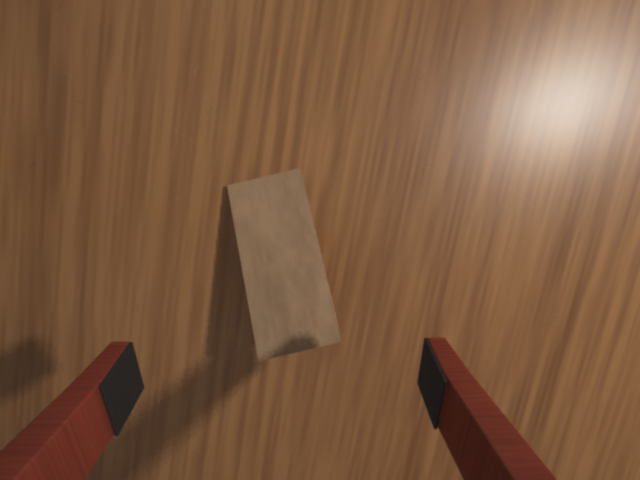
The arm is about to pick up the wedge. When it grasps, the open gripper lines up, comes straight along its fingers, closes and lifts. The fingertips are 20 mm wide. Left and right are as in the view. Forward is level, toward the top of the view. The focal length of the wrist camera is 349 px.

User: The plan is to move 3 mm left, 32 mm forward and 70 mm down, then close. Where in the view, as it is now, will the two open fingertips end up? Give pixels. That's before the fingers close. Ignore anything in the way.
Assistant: (193, 241) and (376, 240)

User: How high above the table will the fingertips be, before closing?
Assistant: 10 mm

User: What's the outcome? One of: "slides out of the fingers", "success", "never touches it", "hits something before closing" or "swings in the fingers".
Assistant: success
